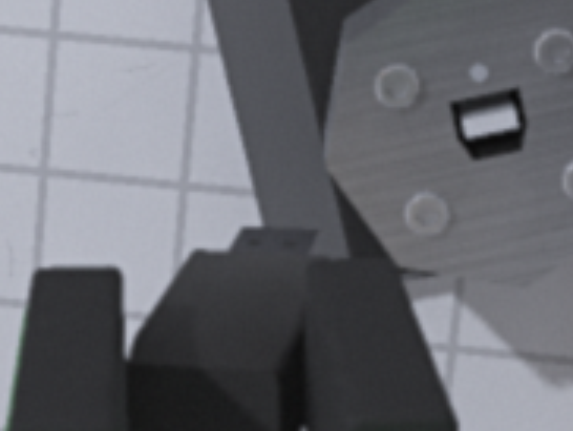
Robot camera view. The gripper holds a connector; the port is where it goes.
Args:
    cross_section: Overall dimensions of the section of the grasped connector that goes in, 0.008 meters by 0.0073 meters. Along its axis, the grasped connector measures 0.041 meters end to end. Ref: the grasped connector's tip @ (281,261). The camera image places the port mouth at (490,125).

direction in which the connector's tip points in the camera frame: [0.21, -0.14, 0.97]
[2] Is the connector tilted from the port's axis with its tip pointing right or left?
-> right
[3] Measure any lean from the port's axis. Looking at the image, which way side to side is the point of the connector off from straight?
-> Right
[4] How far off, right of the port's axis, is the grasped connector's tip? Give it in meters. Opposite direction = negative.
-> -0.0255
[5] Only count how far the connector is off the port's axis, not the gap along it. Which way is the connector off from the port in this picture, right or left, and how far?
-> Left, 25.5 mm
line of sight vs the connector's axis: 20°
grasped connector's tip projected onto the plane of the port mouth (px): (284,156)
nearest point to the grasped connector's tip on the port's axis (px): (530,225)
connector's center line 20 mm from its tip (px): (247,328)
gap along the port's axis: 0.0381 m
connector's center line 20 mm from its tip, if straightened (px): (279,335)
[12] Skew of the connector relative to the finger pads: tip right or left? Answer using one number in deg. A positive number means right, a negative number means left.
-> 14
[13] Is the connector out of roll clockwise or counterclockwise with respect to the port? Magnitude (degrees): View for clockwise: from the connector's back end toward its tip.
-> 13° clockwise
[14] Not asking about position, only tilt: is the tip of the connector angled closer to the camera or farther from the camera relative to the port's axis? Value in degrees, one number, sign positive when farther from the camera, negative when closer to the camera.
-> 3
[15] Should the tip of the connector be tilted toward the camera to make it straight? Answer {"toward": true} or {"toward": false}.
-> {"toward": true}
